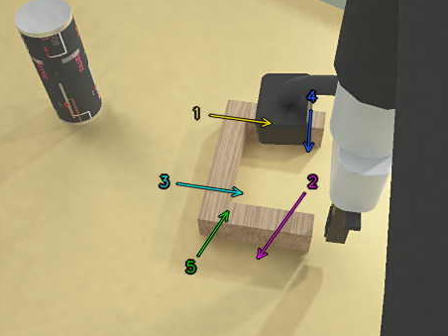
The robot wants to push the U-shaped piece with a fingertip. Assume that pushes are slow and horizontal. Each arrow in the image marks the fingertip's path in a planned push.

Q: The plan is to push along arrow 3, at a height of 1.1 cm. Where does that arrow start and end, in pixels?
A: From (177, 183) to (241, 193)

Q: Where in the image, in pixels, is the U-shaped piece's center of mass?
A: (252, 168)

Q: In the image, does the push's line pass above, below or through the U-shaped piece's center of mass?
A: Below it

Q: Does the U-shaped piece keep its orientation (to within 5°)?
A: No.
